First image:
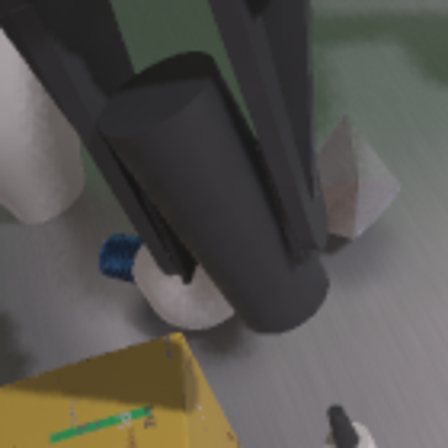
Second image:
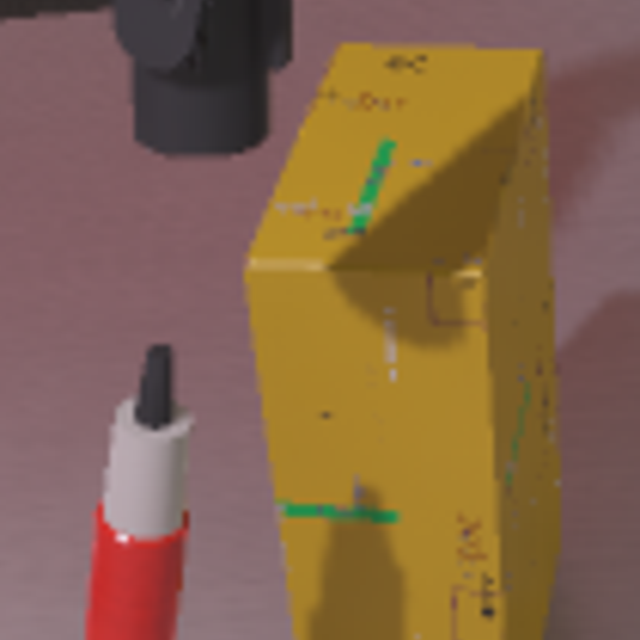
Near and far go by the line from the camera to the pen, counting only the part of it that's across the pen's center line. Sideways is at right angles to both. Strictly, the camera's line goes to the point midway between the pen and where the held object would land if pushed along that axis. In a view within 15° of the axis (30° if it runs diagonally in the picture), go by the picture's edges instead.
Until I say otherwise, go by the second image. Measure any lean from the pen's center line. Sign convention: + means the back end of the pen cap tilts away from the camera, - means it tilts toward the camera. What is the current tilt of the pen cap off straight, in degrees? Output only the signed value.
+8

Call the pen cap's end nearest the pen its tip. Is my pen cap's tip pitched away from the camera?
No.

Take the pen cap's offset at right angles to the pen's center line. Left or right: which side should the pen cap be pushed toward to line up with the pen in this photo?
left

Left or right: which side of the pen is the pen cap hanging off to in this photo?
right

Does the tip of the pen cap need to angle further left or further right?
Further left

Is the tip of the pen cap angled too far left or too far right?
Too far right

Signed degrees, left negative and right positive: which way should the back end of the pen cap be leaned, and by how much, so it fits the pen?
+8°
